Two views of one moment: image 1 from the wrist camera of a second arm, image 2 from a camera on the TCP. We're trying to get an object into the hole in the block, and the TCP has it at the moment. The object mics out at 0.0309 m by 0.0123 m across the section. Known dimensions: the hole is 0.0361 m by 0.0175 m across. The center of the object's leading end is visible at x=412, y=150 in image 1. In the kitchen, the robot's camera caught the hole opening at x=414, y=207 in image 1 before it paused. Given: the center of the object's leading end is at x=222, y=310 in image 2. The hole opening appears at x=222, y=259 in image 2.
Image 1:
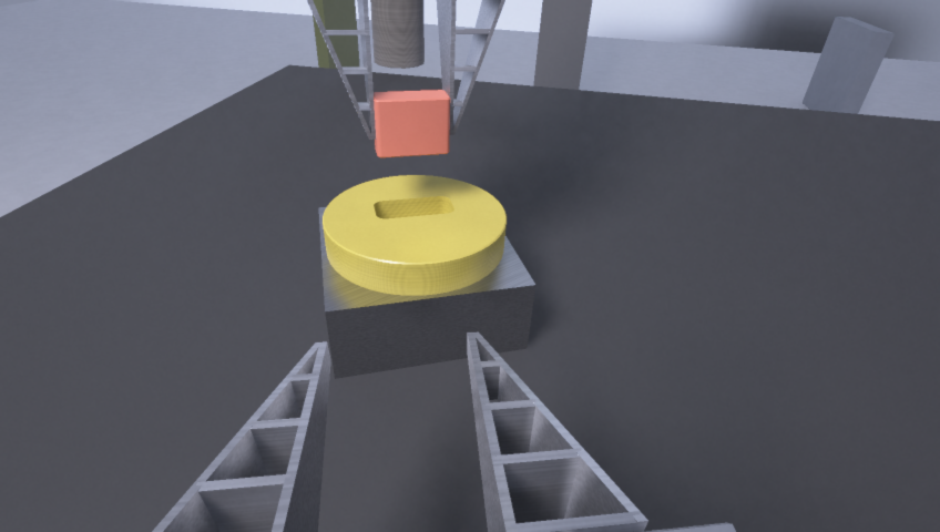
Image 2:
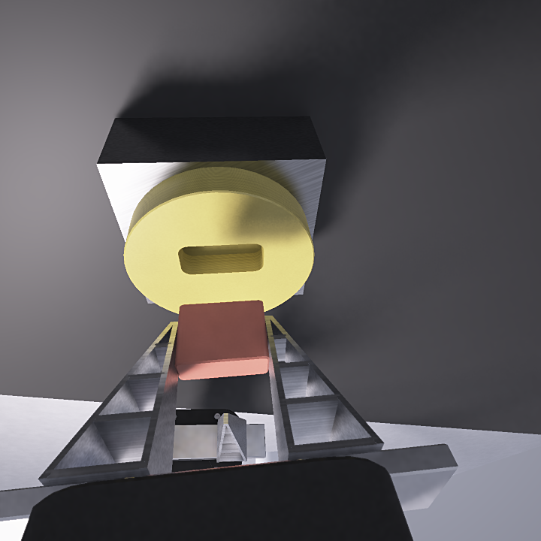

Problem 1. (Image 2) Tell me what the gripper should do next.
It's lined up and straight, so push it straight in.
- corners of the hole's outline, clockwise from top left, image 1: x=372, y=201, x=448, y=195, x=456, y=212, x=377, y=219
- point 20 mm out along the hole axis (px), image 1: x=413, y=166
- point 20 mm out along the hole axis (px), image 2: x=222, y=296
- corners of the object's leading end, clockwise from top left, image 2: x=180, y=304, x=261, y=299, x=261, y=316, x=184, y=321
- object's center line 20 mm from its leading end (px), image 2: x=223, y=358
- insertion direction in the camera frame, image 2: [-0.10, -0.75, 0.66]
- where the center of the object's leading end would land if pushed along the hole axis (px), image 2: x=221, y=259
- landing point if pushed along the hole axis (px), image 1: x=413, y=206
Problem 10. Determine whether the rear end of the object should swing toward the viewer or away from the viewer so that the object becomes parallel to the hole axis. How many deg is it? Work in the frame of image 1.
0°
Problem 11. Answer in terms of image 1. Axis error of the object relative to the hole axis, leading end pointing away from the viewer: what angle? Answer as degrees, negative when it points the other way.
0
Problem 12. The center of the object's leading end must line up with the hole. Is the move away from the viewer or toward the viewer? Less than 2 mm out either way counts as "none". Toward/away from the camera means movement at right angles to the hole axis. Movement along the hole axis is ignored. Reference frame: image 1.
none
